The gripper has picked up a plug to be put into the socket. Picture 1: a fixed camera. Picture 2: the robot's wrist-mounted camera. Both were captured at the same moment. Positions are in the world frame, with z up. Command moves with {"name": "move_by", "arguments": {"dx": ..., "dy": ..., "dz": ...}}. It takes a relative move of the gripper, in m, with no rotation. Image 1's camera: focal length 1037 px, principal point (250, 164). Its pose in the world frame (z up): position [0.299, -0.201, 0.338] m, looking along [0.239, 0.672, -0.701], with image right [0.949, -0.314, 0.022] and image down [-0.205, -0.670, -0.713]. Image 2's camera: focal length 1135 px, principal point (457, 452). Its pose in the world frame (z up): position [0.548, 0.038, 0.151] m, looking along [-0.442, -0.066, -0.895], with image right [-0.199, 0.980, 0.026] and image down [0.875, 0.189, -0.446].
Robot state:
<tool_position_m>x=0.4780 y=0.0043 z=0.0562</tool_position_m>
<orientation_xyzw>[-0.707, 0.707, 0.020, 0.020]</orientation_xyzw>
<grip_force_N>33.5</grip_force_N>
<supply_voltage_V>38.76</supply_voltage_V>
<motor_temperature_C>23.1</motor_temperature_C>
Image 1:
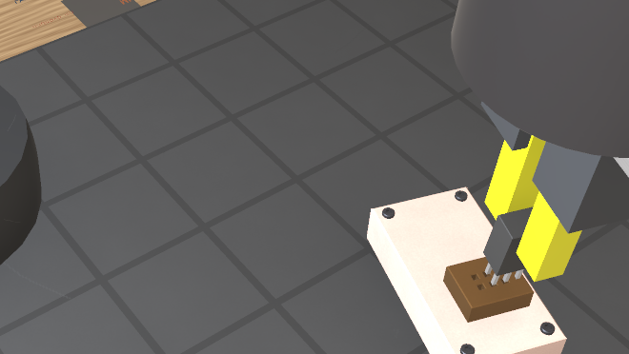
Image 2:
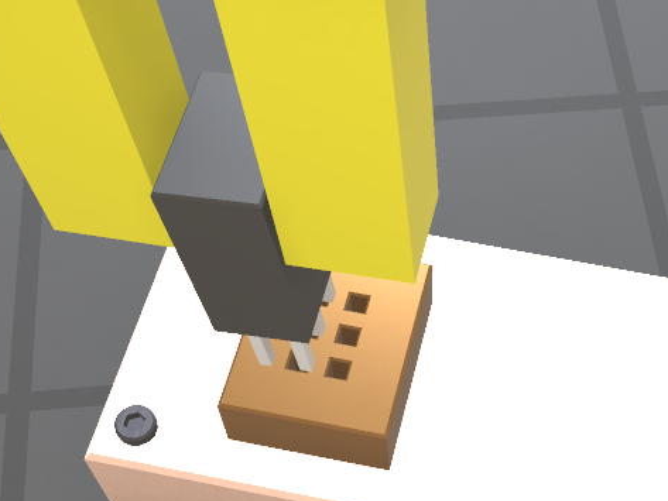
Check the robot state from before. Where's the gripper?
x=0.4780 y=0.0043 z=0.0562
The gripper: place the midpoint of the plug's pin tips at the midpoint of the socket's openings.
{"name": "move_by", "arguments": {"dx": -0.0029, "dy": 0.0027, "dz": -0.0044}}
